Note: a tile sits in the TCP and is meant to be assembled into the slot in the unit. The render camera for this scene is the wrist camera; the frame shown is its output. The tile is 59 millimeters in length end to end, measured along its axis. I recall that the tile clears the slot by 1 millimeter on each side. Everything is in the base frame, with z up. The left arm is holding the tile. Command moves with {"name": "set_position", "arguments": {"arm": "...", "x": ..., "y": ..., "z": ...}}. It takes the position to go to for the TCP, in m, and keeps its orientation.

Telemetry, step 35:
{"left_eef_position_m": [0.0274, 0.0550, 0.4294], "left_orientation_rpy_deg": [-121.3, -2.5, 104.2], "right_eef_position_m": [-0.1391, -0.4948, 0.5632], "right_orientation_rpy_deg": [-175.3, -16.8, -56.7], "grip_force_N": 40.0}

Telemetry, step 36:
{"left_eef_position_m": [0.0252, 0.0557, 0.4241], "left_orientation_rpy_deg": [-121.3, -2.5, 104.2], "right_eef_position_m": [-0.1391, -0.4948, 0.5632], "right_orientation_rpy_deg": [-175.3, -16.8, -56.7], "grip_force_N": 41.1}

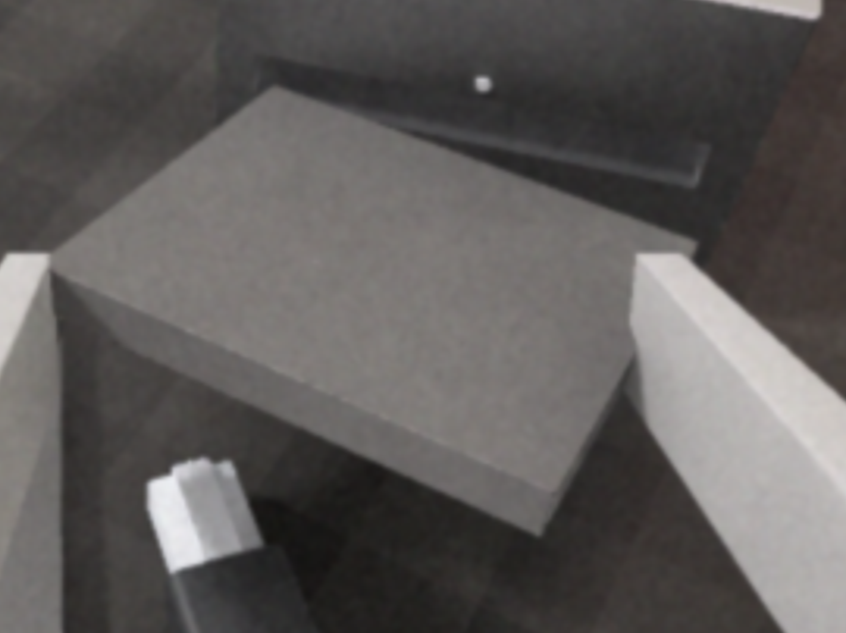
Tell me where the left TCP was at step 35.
[0.0274, 0.0550, 0.4294]

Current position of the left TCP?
[0.0252, 0.0557, 0.4241]
